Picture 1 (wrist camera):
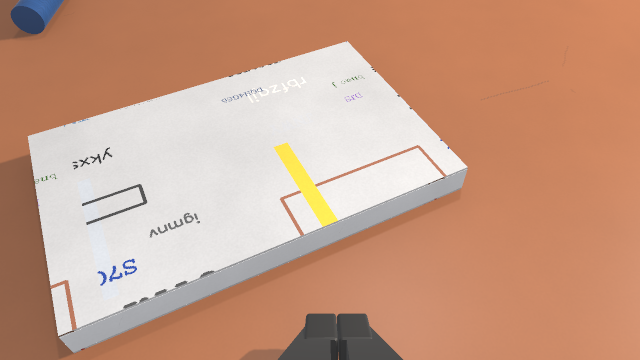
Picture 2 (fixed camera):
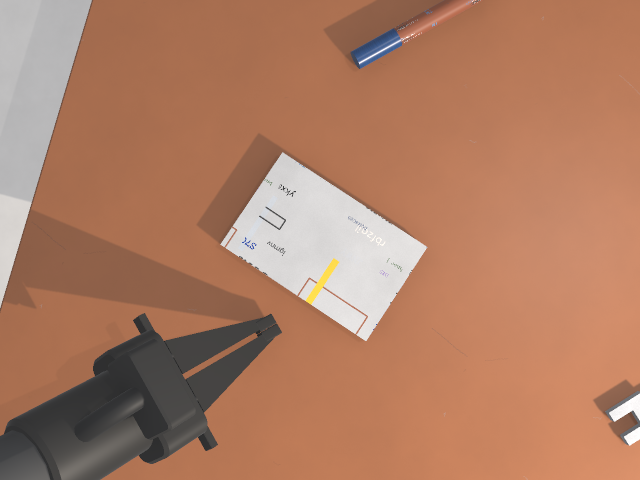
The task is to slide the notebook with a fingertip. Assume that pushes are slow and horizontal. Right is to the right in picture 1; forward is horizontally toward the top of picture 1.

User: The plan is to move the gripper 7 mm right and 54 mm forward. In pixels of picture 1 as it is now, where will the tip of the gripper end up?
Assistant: [353, 185]

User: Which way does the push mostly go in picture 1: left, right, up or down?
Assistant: up

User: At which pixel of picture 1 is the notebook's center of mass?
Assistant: [241, 162]

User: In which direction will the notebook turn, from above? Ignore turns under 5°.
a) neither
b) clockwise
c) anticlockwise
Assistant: c
